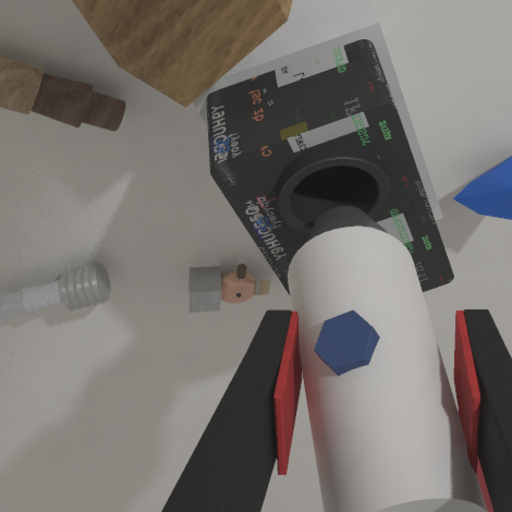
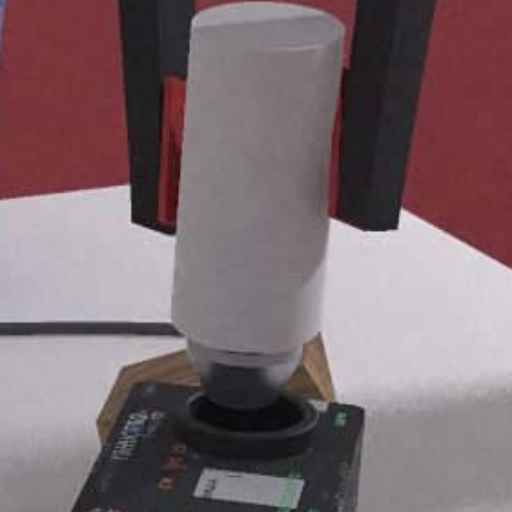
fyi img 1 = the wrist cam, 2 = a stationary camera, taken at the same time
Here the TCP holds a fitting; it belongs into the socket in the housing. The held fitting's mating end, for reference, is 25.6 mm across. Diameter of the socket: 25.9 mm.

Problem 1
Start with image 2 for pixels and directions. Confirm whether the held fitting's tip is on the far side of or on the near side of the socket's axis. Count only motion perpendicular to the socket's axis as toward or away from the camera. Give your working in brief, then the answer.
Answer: Image 2: tip at (240, 395), socket at (245, 409)
Image 1: tip at (340, 224), socket at (334, 199)
Let g be the gap along the axis, d the offset away from image 2's camera, and s the offset to the right in image 2
s ≈ -1.3 mm
In image 2 it looks 2.9 mm out along the axis: 0.92 g + 0.39 d = 2.9
In image 1 it looks 7.4 mm out along the axis: 0.74 g - 0.65 d - 0.18 s = 7.4
Solving: g = 5.3 mm, d = -5.0 mm
So: Near side
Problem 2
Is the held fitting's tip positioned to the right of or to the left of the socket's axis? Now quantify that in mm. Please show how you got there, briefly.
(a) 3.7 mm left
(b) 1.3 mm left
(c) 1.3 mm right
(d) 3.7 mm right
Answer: Tip at (240, 395), socket at (245, 409)
Gap along the axis ≈ 5.2 mm
Pushed straight in, it lands at (239, 417)
Its miss has a component of 5.9 px left
Scale that way ≈ 4.44 px/mm
Offset = 5.9 / 4.44 = 1.3 mm
So: b
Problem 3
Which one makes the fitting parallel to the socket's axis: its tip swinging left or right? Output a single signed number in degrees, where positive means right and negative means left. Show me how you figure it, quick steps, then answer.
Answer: Tip at (240, 395)
50 mm back along its center line: (256, 183)
If it were straight, that would be at (256, 183)
The difference has a component of 0.0 px right
At about 4.63 px/mm, that's 0.0 / 4.63 = 0.0 mm
Its tail end leans asin(0.0 / 50) = 0° that way
So: 0
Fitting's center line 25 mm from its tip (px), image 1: (356, 295)
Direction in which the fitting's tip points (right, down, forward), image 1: [-0.21, -0.65, 0.73]
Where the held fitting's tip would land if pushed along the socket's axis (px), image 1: (337, 210)
